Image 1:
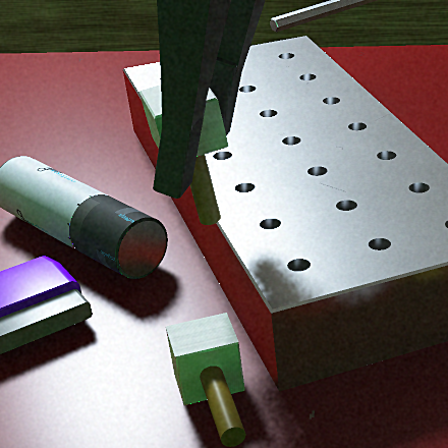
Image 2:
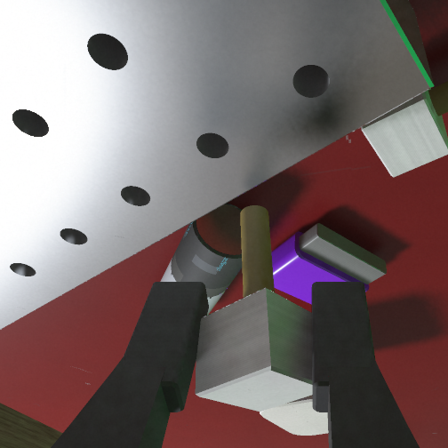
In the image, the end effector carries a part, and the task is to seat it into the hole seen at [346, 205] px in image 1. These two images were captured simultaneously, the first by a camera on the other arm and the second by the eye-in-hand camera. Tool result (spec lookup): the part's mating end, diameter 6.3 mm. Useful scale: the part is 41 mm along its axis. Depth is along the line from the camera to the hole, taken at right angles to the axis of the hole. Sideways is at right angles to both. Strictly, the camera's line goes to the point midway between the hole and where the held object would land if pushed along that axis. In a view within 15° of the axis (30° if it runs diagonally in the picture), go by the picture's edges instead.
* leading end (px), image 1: (210,218)
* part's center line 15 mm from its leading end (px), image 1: (198,175)
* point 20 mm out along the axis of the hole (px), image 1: (343,145)
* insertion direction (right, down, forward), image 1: [0.03, 0.82, 0.58]
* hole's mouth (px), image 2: (107,52)
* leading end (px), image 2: (254,214)
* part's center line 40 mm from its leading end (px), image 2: (264,389)
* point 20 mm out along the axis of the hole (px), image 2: (73,128)
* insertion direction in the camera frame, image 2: [0.00, -0.81, 0.58]
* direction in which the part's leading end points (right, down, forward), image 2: [-0.10, -0.84, 0.53]
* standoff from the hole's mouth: 4.5 mm
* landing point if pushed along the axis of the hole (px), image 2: (255,199)
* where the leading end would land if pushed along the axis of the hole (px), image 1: (212,231)

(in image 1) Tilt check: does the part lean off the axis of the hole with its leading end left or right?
right

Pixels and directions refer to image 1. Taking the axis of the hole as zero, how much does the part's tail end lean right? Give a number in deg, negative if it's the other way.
-5.3

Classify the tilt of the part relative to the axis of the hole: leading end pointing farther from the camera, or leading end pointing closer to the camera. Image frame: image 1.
farther

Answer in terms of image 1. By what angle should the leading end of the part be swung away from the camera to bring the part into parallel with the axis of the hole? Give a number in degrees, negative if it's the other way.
-4.5

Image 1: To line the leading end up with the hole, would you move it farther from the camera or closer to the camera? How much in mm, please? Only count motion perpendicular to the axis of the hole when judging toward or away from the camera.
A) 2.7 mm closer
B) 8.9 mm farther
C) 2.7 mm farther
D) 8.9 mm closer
B

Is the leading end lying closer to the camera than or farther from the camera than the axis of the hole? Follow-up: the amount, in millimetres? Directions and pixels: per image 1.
closer, 8.9 mm
